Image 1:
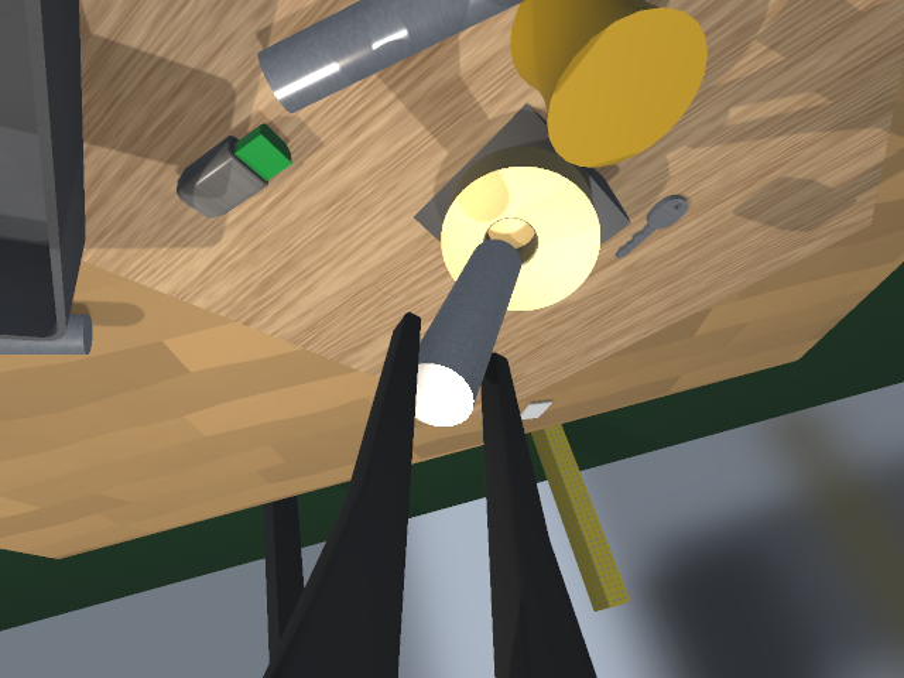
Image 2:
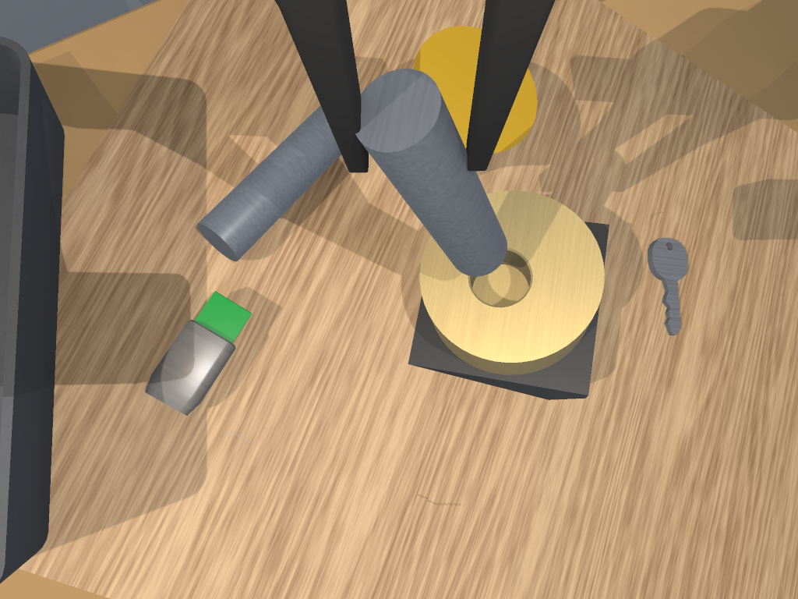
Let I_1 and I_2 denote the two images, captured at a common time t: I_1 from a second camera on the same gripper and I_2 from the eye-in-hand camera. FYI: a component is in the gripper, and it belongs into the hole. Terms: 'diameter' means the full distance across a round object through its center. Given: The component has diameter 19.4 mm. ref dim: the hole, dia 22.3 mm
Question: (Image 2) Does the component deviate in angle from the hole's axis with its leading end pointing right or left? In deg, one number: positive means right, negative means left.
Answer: 9.4

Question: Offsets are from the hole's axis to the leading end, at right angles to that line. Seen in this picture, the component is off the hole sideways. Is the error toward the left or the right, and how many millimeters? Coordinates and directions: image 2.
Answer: Toward the left, 7 mm

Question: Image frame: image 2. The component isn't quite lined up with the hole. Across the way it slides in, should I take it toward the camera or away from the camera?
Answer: toward

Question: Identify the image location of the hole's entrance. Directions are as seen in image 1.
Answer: [510, 243]

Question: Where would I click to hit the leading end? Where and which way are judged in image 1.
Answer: [495, 263]

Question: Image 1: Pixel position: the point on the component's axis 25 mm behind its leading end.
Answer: [482, 292]

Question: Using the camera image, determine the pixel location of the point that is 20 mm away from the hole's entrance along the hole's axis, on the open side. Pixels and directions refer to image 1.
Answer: [509, 266]

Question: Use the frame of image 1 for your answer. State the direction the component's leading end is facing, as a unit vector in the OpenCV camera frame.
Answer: [0.25, -0.52, 0.82]

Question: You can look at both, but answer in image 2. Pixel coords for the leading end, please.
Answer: [478, 248]

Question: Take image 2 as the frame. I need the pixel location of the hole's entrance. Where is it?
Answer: [500, 276]

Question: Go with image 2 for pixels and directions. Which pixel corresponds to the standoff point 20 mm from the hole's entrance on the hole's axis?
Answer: [499, 257]

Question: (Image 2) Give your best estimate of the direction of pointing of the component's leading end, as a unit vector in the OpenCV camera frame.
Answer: [0.33, 0.26, 0.91]

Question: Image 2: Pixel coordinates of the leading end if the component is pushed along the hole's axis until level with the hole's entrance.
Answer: [481, 274]

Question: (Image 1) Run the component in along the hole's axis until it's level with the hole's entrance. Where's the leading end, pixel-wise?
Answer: [498, 232]

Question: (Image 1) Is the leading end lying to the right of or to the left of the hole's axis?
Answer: left

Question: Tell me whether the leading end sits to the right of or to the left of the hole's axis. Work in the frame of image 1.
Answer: left

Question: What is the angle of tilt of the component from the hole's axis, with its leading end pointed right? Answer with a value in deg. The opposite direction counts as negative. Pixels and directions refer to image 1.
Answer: 8.1

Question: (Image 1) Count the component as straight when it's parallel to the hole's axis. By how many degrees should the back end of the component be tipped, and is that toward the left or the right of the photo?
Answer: 8.1°, toward the right.

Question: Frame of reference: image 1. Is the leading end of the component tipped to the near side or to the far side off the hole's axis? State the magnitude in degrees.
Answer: 4.9° to the far side

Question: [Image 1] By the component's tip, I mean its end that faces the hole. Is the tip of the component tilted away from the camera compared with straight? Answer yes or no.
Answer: yes
